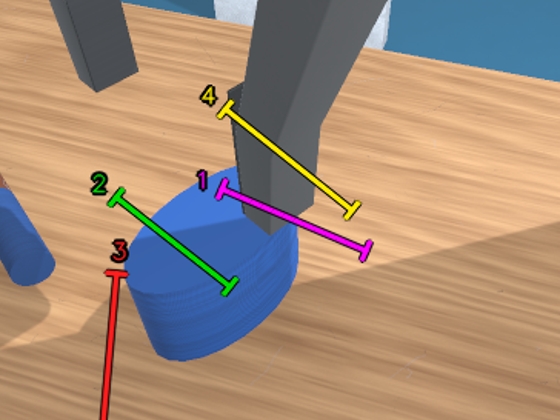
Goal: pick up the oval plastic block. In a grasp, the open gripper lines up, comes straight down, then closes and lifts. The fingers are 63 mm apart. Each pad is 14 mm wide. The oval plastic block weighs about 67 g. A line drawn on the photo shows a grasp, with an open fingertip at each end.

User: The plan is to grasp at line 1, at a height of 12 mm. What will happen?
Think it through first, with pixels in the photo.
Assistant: Open fingertips: (222, 189) and (365, 250)
Way in: clear.
The fingers overlap it by 29 mm from their tips.
They meet a corner or a slope.
That's too steep for friction to hold.
Answer: It slips out as the fingers close.
